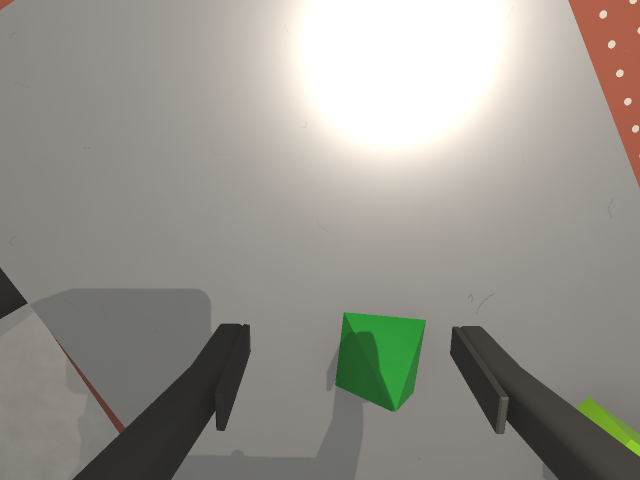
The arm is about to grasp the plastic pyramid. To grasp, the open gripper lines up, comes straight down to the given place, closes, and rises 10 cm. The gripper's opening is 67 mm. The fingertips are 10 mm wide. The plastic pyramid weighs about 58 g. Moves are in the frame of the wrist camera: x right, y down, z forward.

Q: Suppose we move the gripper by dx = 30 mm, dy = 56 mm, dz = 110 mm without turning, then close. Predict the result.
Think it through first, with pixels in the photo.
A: Open fingertips: (331, 389) and (444, 390)
Their height above the table: 39 mm
Way in: clear.
The fingers overlap it by 22 mm from their tips.
Width at the pads: 21 mm
Once gripped, the pads press on it about 25° from head-on.
Weight: about 58 g
Center of mass: (382, 365), 3 mm horizontally from the middle of where it's gripped
The pads can hold that.
Answer: It's held firmly, and lifts cleanly.

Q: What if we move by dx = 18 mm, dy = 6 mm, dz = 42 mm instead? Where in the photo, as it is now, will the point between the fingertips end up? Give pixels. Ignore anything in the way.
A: (384, 329)

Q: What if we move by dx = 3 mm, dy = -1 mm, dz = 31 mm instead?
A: (351, 317)

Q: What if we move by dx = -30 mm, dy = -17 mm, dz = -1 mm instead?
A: (260, 287)

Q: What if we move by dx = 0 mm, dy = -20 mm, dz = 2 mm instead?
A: (351, 278)
